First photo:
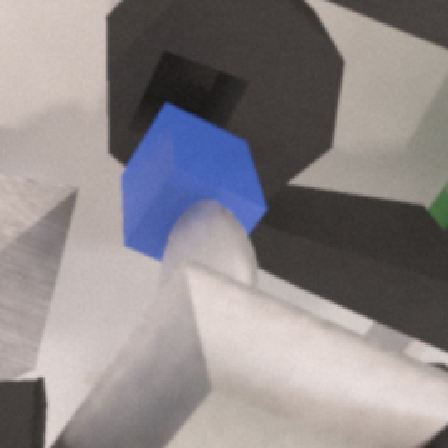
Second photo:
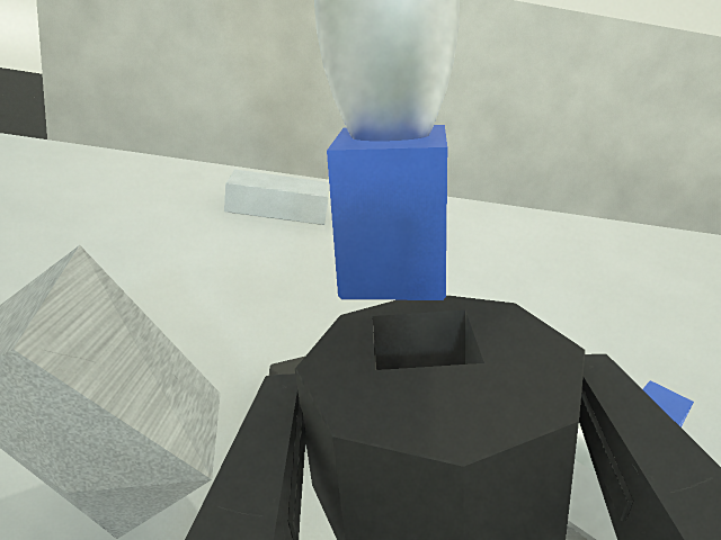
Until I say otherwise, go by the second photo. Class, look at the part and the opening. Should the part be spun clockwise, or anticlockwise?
anticlockwise
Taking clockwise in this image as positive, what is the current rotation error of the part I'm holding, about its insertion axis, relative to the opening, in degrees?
+7°
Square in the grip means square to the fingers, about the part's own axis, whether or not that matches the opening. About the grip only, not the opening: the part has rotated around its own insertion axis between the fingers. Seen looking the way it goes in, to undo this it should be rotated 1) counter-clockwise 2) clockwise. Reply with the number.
1
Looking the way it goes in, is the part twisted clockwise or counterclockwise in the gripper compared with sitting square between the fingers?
It's twisted clockwise in the gripper.
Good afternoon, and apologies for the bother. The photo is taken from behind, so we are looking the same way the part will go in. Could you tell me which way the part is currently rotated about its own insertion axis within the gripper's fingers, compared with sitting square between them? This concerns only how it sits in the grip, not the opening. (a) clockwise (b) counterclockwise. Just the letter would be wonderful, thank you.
a
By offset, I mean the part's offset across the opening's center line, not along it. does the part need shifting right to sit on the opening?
yes
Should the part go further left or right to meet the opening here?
right
